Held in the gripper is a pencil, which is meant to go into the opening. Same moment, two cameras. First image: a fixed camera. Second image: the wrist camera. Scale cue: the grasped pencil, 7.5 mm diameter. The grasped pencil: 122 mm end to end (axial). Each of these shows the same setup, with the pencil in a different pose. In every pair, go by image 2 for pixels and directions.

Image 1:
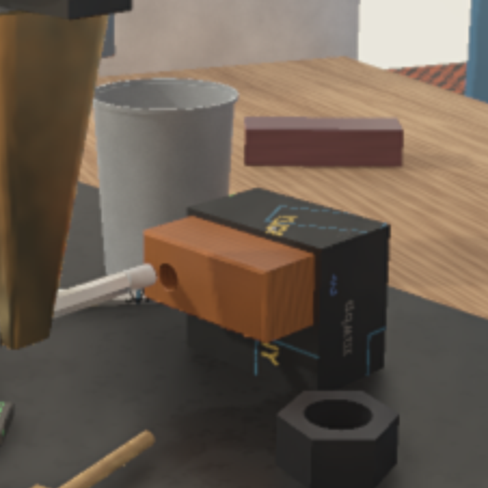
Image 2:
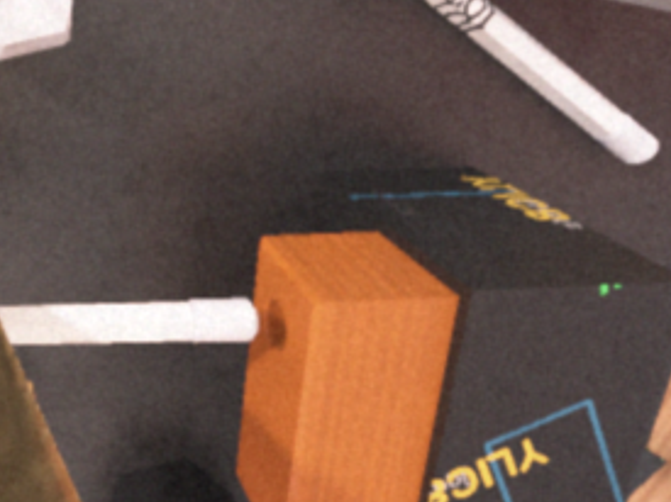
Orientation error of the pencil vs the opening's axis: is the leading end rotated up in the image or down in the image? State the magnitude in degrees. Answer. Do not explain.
Down, 1°
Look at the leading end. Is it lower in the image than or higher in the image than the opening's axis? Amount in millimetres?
Higher, 1.2 mm
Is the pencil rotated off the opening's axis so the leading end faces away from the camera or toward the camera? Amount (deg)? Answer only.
0°
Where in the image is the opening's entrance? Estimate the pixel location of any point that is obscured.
(274, 325)

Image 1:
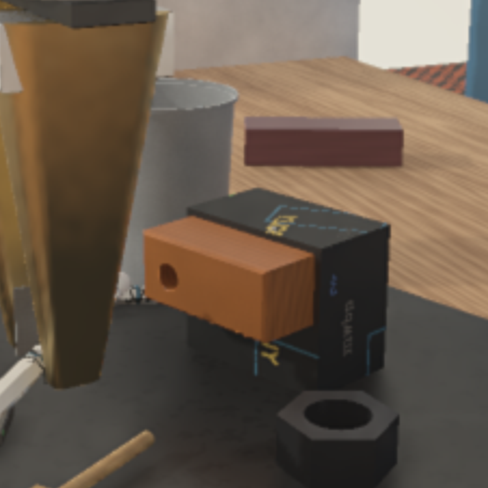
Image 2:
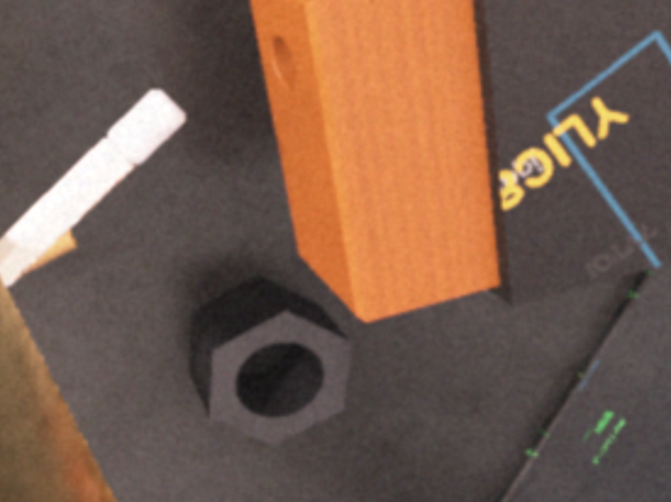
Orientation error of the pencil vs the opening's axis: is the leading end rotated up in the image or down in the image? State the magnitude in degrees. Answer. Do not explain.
Up, 28°
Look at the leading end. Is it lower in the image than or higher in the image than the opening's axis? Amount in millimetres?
Lower, 0.9 mm
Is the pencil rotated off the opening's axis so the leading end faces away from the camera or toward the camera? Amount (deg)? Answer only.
Toward, 10°
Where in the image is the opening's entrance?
(283, 62)

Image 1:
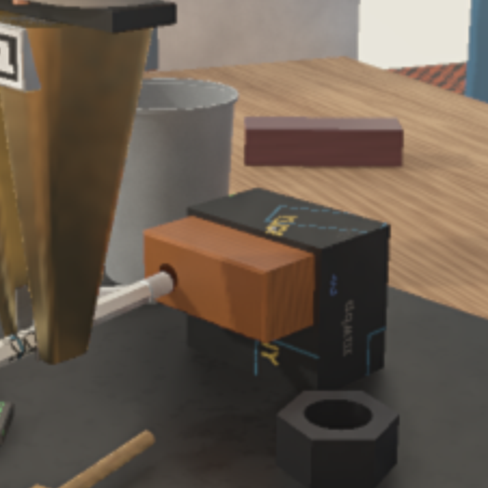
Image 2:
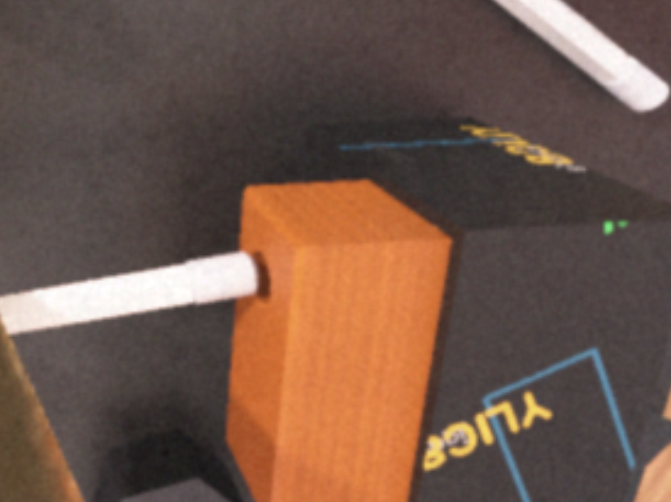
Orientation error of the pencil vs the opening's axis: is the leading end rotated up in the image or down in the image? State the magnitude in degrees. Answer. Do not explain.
Up, 7°
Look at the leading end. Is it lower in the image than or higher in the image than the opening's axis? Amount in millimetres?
Higher, 1.1 mm
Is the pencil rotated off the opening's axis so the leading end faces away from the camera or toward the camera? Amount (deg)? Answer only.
Toward, 4°
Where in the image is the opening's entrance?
(259, 277)

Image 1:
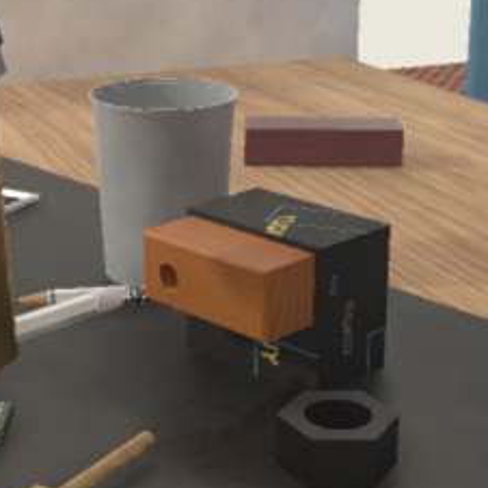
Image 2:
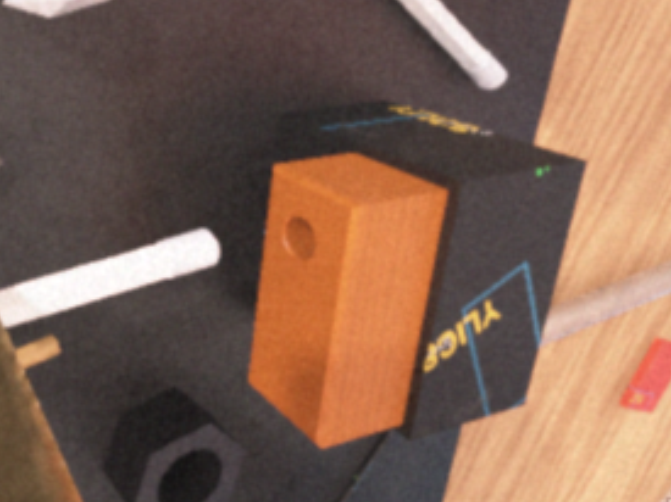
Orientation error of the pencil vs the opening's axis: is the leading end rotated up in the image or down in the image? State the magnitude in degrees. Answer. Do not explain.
Up, 5°
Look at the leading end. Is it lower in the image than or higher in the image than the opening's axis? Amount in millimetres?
Higher, 1.8 mm
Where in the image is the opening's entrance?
(298, 238)

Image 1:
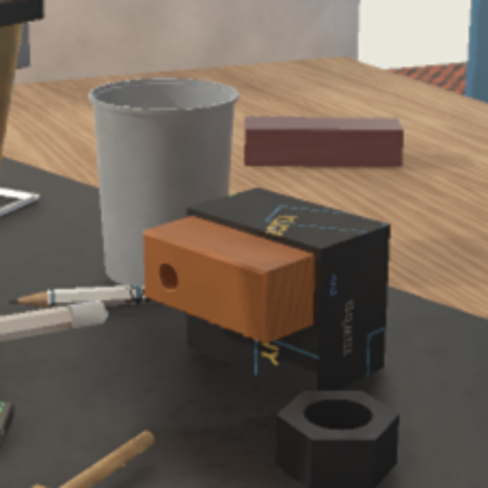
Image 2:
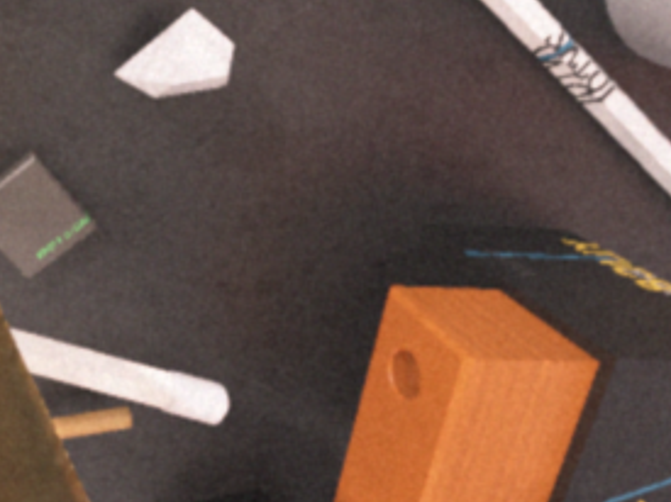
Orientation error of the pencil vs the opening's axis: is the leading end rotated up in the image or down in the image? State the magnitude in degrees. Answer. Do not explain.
Down, 12°
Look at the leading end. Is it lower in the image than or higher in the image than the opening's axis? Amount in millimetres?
Lower, 6.5 mm
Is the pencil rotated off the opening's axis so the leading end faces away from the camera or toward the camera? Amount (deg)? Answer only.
Away, 11°
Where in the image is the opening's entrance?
(404, 374)
